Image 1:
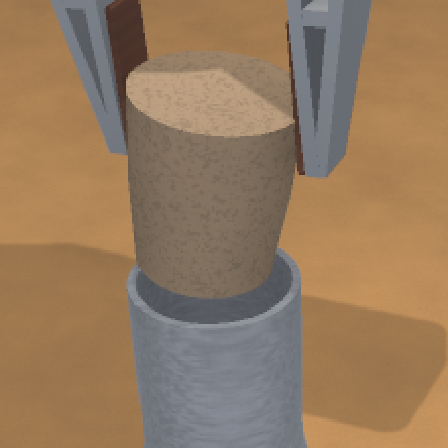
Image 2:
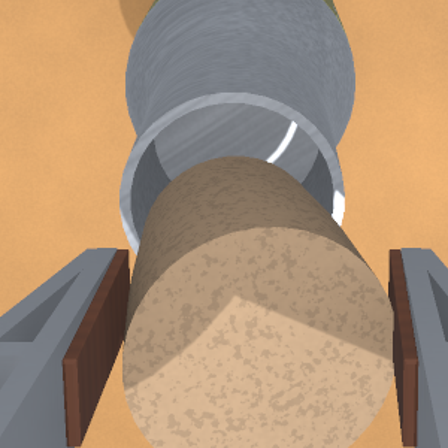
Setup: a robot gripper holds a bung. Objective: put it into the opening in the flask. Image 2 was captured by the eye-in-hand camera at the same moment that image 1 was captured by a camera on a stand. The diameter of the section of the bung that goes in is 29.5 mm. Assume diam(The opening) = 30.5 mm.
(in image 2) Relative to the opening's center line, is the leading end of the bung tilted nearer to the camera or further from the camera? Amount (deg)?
further, 1°
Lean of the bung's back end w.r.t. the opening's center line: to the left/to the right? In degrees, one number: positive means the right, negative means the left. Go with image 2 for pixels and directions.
+7
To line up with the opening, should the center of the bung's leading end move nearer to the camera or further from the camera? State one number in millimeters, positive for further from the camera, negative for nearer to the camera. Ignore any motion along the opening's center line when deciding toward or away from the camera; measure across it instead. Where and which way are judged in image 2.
-4
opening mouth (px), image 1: [214, 279]
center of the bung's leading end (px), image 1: [204, 258]
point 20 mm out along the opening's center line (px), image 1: [209, 187]
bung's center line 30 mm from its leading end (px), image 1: [215, 115]
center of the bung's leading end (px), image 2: [232, 241]
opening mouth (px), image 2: [232, 200]
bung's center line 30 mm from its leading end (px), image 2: [258, 340]
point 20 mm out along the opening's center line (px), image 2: [228, 255]
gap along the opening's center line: 7 mm
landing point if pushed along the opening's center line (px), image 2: [233, 223]
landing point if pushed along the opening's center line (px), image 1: [206, 288]
